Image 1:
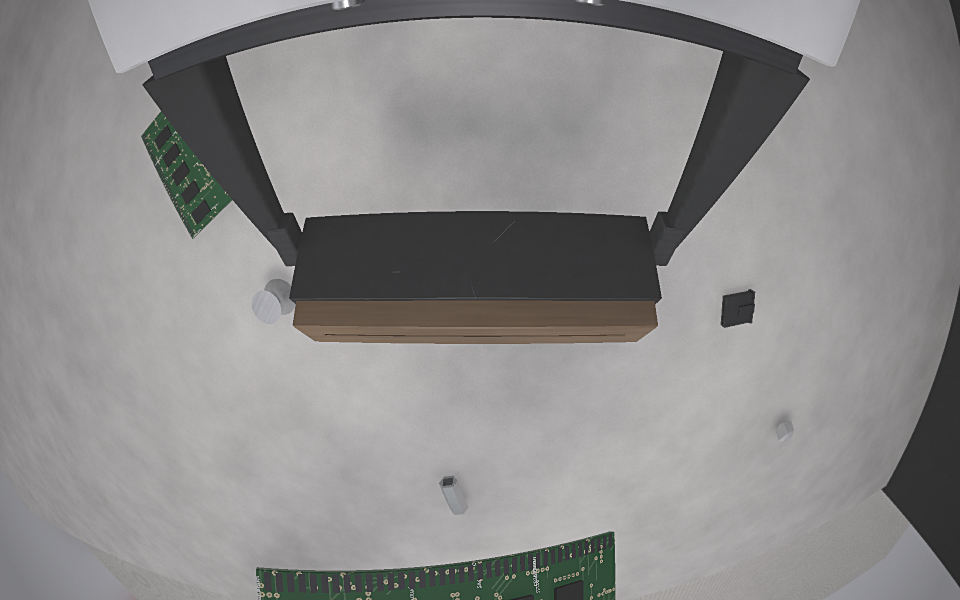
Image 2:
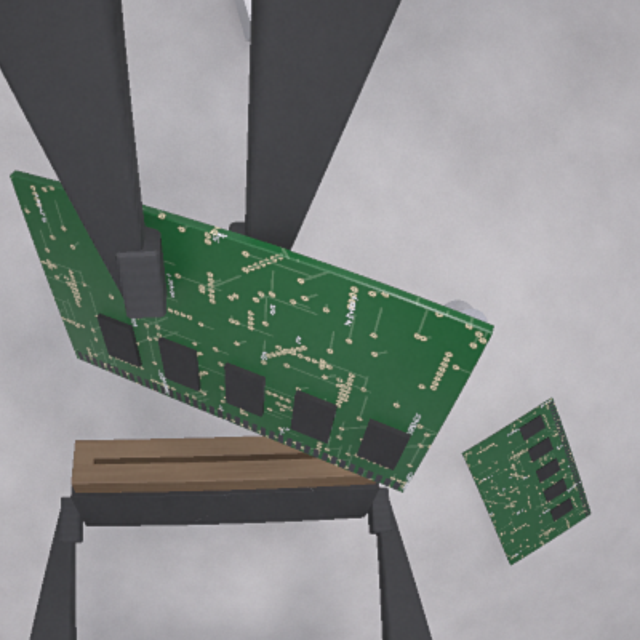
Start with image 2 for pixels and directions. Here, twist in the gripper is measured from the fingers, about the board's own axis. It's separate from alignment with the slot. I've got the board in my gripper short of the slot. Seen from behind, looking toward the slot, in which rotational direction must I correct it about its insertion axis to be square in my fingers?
Counter-clockwise

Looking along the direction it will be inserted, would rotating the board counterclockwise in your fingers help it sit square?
Yes

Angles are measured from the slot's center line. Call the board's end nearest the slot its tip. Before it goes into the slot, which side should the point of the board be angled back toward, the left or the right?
It should be angled back toward the left.

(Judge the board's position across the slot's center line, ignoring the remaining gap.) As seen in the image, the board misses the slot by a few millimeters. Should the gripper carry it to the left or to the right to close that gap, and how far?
To the left, 1.5 mm

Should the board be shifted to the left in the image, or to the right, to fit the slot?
It should be shifted to the left.

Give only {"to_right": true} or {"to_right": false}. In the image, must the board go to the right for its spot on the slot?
{"to_right": false}

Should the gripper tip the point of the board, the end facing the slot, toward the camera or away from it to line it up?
Toward the camera

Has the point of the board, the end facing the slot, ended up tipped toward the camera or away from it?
Away from it

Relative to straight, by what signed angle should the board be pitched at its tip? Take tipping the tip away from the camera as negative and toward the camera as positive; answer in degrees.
+3°

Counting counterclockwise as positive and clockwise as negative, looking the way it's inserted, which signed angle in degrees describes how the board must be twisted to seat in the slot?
28°

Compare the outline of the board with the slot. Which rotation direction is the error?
Clockwise

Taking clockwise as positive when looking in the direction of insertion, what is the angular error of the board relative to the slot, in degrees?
28°

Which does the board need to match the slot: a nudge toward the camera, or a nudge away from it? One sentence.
It needs a nudge away from the camera.

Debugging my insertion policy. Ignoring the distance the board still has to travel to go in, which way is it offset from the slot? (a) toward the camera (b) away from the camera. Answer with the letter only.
a

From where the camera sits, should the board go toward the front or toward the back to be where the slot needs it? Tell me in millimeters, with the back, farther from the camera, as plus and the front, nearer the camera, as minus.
+17.3 mm
